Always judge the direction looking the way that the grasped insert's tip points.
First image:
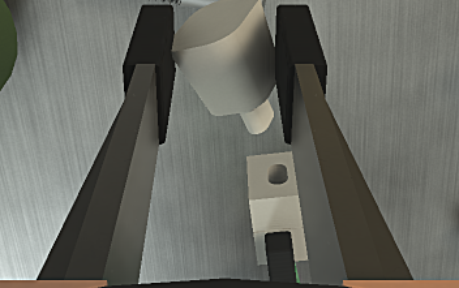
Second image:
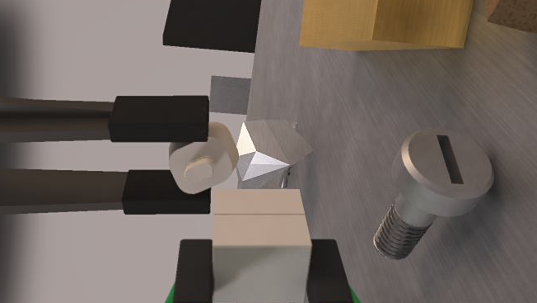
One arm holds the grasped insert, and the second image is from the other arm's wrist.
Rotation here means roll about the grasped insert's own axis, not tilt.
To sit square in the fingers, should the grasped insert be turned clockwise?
no
